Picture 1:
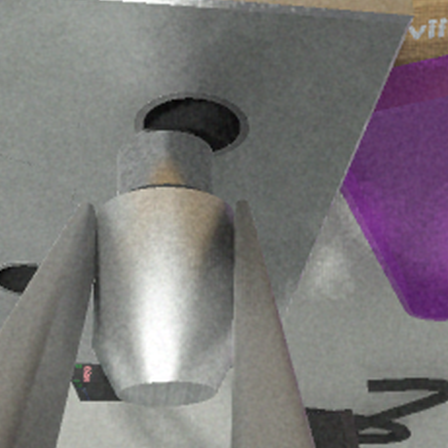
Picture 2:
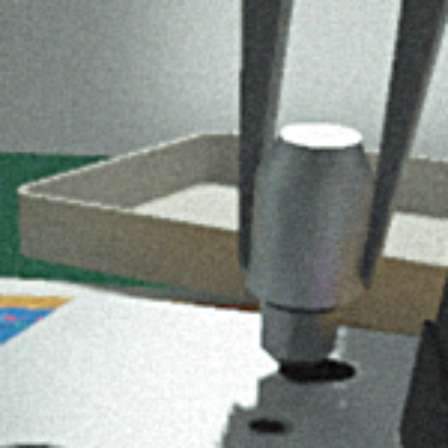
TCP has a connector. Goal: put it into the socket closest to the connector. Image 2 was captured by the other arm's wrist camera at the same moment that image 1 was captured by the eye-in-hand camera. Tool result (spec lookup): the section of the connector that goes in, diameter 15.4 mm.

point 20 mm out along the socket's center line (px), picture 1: [189, 233]
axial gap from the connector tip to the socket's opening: 2.6 mm
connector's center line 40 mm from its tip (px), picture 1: [167, 381]
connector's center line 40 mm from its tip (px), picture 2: [318, 145]
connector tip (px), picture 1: [165, 143]
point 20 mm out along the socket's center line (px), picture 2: [325, 268]
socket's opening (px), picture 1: [191, 127]
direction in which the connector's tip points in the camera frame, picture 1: [-0.05, -0.90, 0.44]
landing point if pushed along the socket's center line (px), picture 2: [294, 369]
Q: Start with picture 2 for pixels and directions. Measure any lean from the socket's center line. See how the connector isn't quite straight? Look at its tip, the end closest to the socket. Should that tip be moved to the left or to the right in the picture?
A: Right
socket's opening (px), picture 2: [316, 369]
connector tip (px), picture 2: [295, 356]
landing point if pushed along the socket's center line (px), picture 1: [166, 130]
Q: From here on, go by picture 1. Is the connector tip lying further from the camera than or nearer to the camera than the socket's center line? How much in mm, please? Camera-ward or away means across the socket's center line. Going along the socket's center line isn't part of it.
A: further, 1.3 mm
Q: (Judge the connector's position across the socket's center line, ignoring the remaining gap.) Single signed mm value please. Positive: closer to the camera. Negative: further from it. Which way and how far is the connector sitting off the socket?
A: -1.3
